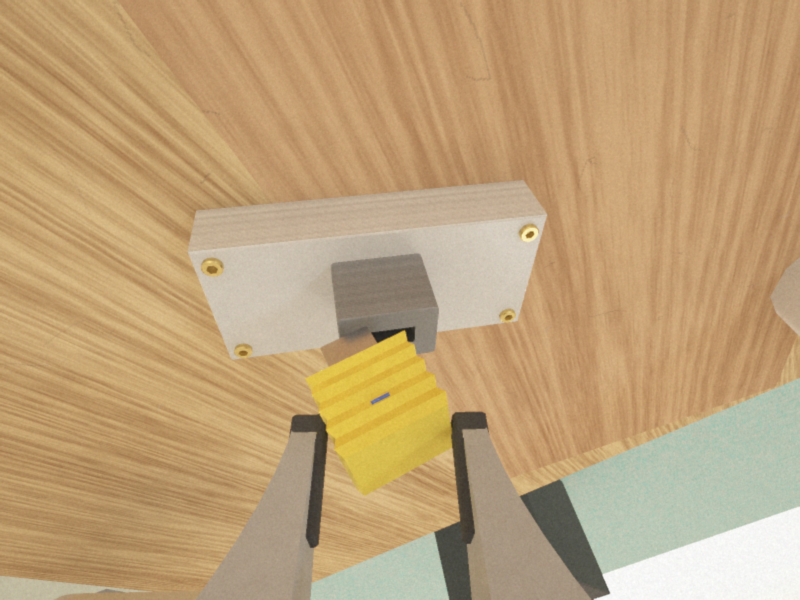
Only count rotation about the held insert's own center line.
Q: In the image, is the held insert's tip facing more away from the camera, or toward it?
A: away
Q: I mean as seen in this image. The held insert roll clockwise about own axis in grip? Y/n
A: no
